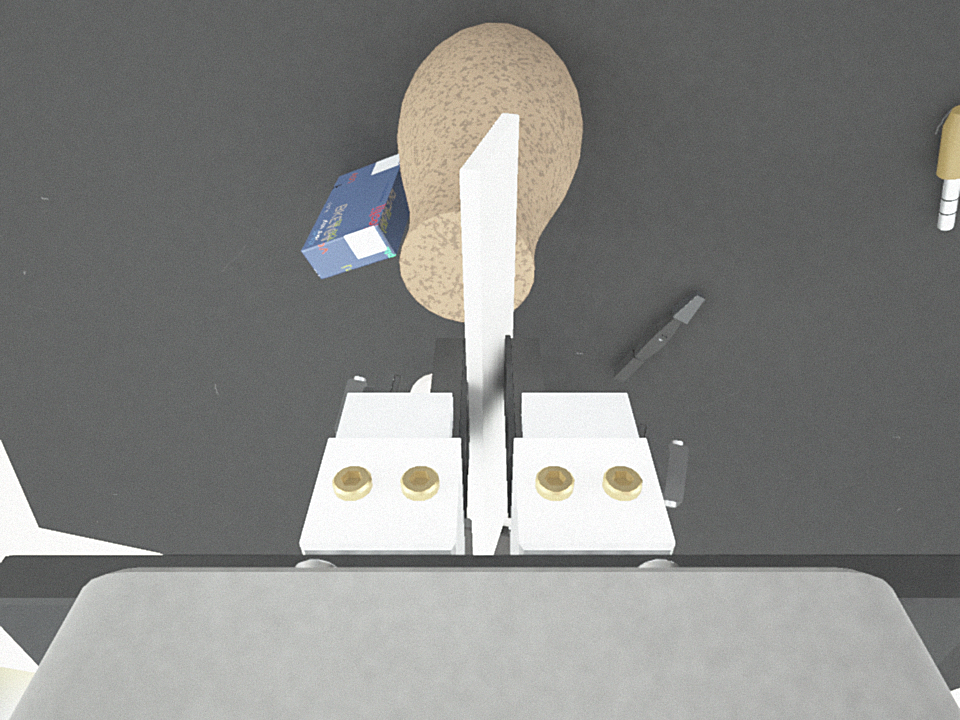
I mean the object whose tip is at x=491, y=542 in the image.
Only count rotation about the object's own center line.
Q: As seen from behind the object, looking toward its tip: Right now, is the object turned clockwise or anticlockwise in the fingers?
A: clockwise
